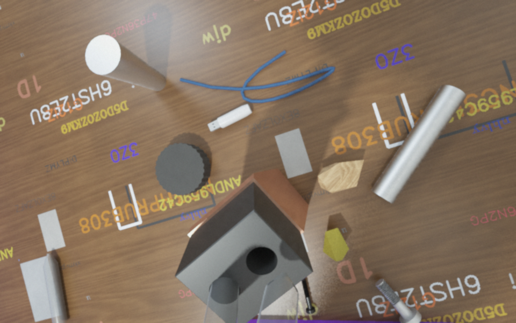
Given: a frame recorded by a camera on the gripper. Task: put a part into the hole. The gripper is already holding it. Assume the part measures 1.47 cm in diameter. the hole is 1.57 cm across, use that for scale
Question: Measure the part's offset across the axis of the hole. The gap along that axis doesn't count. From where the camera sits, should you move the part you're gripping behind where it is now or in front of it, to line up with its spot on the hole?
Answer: In front

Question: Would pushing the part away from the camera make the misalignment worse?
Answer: Yes

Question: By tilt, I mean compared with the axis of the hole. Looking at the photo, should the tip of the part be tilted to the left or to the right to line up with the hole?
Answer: To the left.

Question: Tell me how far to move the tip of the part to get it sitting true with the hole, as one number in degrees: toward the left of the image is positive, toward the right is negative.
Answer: 11°

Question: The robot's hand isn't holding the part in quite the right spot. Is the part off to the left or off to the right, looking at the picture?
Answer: It's off to the right.

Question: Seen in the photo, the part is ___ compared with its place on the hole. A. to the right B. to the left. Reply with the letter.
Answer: A
